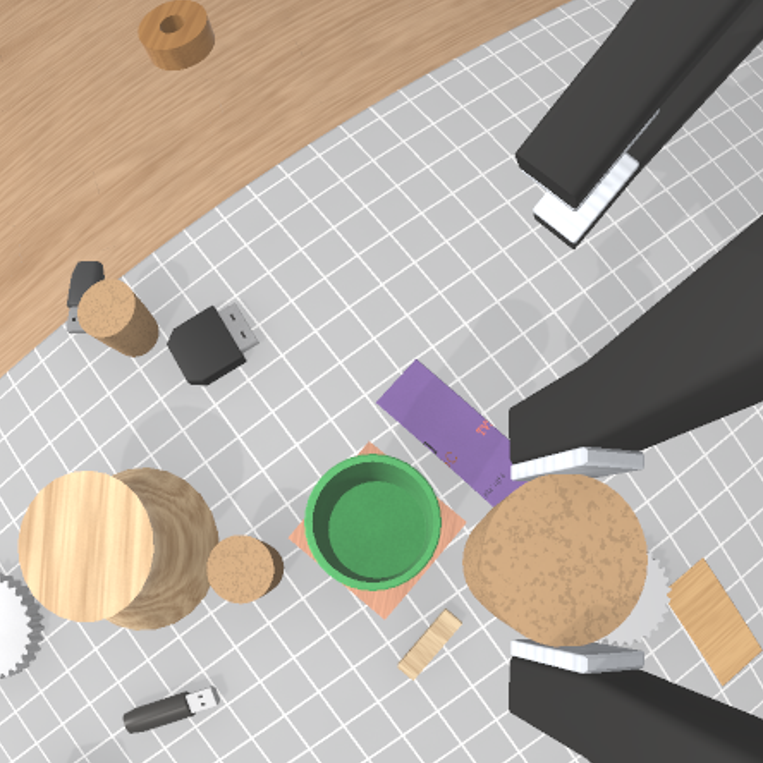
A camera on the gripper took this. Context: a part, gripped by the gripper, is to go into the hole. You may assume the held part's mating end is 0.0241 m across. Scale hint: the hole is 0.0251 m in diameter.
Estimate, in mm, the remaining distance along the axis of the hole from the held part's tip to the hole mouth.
Can't tell exactly when looking along the axis: roughly 0 to 16 mm. A side view would settle it.
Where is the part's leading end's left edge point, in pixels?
(462, 562)
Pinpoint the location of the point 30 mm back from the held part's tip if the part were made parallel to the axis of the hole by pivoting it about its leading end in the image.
(548, 562)
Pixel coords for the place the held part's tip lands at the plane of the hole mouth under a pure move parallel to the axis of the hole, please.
(510, 562)
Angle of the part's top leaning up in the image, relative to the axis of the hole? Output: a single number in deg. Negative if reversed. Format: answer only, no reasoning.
0.7
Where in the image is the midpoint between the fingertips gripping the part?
(539, 560)
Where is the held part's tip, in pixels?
(516, 562)
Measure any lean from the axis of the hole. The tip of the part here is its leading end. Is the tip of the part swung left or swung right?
It's swung left.
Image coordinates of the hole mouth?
(372, 521)
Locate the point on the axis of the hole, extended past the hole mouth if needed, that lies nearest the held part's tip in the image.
(371, 519)
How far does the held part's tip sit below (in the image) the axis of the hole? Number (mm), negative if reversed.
8.3
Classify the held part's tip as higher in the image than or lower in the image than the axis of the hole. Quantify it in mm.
Lower, 8.3 mm
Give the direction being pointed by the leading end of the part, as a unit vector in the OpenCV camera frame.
[0.06, 0.01, 1.00]
